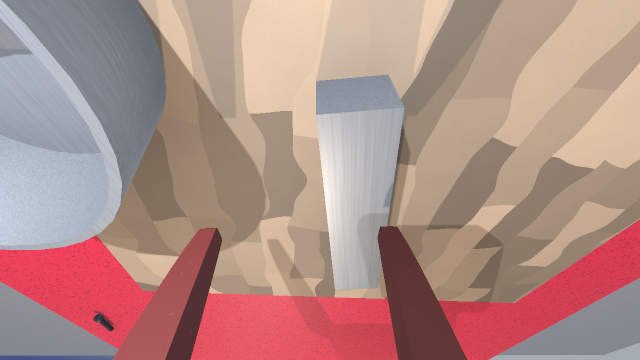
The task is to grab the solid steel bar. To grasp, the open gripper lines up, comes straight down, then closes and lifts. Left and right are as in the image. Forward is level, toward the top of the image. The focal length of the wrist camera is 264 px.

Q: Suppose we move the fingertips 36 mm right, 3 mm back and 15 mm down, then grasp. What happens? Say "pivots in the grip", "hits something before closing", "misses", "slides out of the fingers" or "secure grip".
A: secure grip
